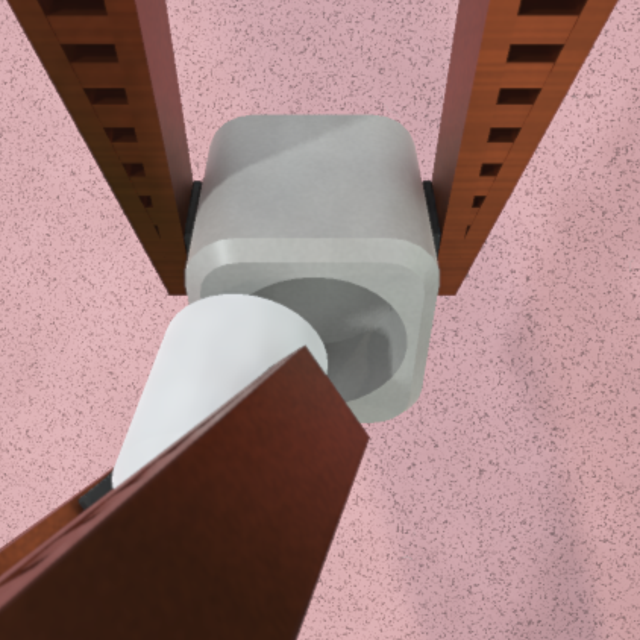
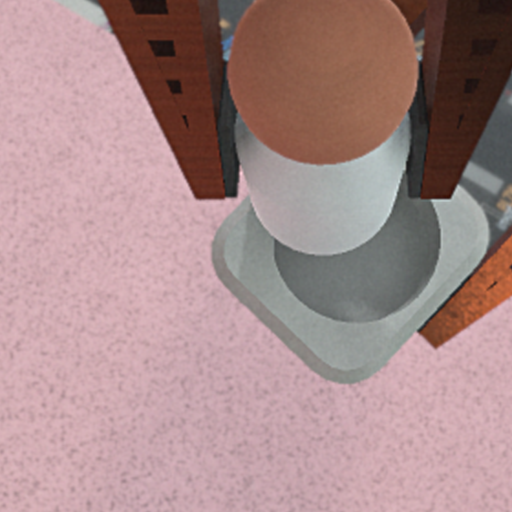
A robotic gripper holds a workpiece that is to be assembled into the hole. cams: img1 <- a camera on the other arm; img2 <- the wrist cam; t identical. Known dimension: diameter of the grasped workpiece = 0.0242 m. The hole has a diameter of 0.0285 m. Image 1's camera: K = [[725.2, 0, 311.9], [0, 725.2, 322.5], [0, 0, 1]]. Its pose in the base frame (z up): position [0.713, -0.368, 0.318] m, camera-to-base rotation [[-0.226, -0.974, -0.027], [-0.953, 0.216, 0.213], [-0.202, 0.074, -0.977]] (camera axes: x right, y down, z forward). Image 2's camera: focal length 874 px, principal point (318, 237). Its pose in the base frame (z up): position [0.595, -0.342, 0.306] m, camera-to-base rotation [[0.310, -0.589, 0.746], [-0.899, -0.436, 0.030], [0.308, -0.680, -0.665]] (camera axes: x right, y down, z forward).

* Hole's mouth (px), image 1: (313, 347)
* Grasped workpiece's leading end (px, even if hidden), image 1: (246, 356)
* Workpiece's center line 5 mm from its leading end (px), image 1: (240, 380)
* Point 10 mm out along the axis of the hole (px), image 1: (314, 398)
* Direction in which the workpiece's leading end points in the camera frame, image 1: [0.10, -0.65, 0.75]
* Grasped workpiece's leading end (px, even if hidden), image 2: (323, 184)
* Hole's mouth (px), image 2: (356, 238)
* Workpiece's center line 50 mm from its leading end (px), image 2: (322, 51)
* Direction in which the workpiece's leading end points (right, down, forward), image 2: [0.01, 0.23, 0.97]
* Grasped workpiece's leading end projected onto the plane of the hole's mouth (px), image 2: (322, 188)
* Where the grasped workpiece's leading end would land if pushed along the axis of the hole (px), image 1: (247, 337)

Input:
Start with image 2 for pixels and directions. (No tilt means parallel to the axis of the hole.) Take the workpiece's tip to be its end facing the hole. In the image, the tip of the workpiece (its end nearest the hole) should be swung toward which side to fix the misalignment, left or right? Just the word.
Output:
left

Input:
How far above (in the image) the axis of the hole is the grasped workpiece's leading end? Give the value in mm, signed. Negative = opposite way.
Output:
8

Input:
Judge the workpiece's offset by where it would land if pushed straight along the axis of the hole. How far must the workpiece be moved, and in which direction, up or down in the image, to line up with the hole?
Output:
8 mm down

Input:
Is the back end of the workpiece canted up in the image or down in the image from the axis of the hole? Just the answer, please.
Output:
Up

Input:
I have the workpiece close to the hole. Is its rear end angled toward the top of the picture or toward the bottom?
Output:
Top

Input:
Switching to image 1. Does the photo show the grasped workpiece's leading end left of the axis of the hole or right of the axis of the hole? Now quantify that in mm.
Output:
Left, 10 mm
